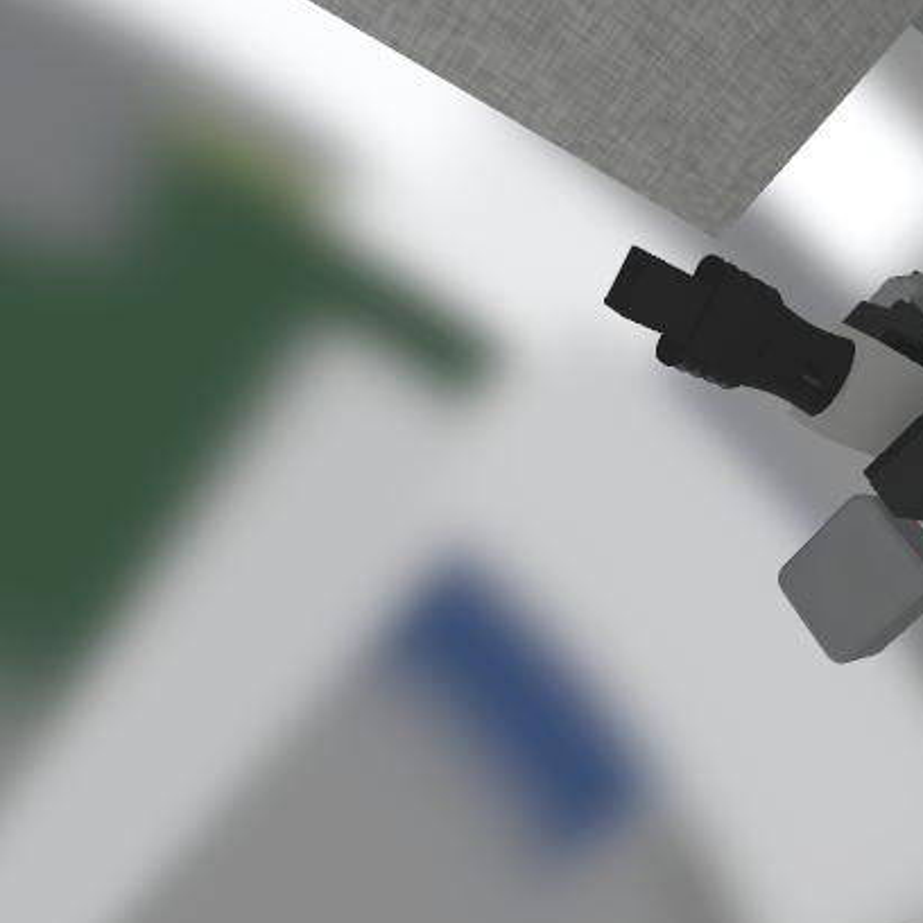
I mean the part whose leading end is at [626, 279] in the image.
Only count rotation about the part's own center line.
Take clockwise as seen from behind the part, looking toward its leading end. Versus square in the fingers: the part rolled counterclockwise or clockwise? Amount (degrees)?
20° clockwise
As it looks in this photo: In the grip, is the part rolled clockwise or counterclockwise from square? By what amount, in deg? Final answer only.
20° counterclockwise
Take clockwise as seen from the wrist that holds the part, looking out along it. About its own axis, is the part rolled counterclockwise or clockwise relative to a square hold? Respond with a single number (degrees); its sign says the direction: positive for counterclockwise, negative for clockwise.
-20
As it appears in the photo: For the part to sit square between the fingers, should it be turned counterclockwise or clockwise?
Clockwise
